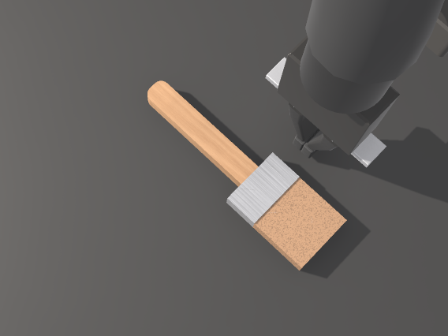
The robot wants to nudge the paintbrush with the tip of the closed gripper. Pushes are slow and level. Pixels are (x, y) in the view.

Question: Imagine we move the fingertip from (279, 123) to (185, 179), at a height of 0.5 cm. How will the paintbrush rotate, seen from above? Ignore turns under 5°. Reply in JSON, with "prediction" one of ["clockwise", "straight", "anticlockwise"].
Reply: {"prediction": "anticlockwise"}
